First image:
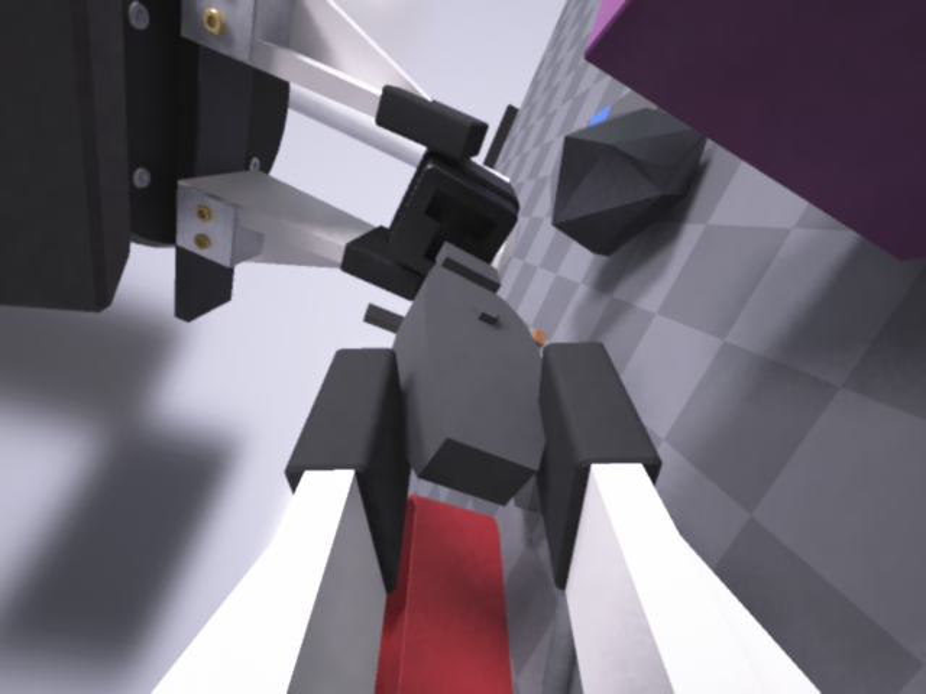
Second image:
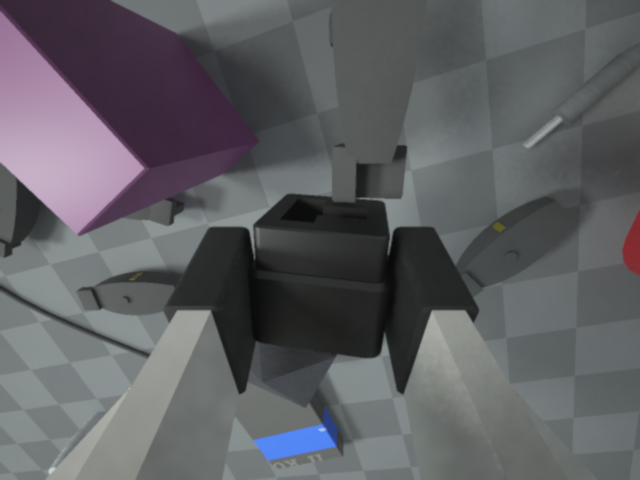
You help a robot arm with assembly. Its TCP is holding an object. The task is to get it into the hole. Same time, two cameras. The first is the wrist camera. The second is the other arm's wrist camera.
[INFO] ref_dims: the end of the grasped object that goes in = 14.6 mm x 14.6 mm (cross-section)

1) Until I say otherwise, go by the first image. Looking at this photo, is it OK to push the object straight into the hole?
Not yet. Tilt the object's rear end 2.9° left, pivoting on its tip. Move the object 2 mm left and 10 mm closer to the camera. Then guide it straight in.
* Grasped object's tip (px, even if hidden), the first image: [456, 278]
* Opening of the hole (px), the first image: [450, 236]
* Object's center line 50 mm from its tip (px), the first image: [470, 406]
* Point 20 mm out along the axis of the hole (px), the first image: [448, 269]
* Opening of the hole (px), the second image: [328, 210]
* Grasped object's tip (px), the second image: [368, 195]
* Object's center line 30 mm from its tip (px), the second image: [376, 39]
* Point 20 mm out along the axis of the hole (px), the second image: [332, 108]
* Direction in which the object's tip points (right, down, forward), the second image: [0.00, 0.94, 0.35]
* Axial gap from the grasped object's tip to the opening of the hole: 2 mm
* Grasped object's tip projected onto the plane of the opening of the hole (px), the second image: [366, 205]
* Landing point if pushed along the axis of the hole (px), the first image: [456, 274]

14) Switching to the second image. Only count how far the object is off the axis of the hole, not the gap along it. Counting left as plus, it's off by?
-8 mm

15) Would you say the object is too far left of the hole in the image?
No

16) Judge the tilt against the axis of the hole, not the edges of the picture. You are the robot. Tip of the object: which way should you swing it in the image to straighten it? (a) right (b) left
b
